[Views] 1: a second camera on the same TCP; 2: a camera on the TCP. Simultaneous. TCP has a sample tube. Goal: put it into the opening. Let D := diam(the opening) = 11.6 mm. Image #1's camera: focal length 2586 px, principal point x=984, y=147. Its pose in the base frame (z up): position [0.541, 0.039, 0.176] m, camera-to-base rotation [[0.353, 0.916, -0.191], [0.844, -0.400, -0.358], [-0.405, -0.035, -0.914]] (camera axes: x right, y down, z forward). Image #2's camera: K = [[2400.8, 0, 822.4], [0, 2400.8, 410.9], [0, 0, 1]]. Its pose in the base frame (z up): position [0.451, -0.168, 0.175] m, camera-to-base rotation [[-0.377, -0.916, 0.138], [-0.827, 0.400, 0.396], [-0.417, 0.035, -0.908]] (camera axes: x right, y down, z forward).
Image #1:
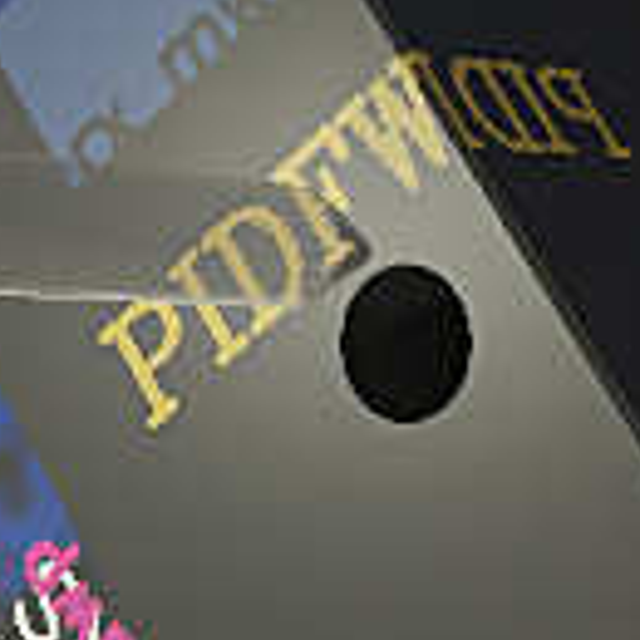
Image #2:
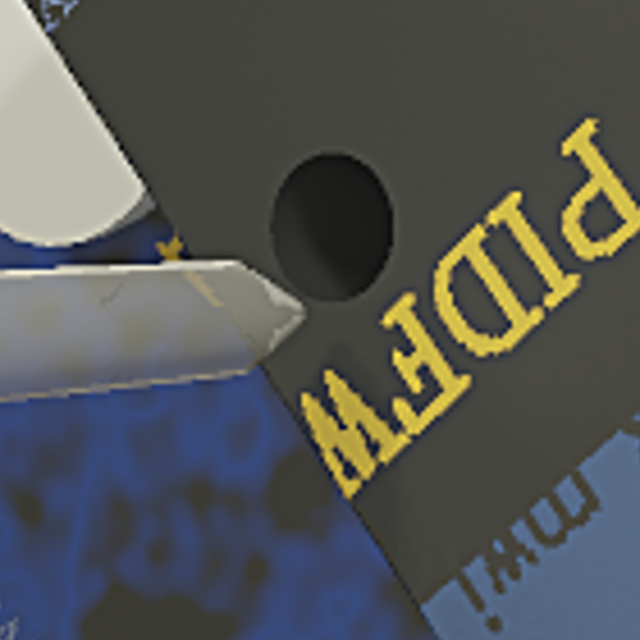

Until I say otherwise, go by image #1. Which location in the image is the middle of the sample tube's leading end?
x=358, y=251
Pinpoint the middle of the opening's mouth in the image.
x=405, y=343
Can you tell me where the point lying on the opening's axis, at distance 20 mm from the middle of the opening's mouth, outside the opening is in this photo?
x=218, y=353
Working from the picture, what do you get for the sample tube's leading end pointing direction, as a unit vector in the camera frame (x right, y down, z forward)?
[0.39, 0.09, 0.92]
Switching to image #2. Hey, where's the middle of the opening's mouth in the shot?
x=331, y=227
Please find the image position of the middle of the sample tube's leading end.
x=293, y=313
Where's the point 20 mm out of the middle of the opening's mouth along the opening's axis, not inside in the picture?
x=158, y=218
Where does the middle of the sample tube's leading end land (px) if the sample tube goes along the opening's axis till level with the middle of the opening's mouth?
x=335, y=313
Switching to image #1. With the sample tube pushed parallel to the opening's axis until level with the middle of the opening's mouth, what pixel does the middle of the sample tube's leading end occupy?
x=404, y=251
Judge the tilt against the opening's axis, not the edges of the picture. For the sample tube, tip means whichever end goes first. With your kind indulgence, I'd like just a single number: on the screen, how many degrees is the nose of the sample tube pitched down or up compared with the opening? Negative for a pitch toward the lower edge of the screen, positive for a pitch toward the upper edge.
-3°
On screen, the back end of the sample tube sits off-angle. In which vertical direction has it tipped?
Up
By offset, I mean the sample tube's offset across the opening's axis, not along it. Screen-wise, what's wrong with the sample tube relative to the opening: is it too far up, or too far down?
It's too far up on the screen.
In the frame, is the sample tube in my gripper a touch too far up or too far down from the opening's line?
up
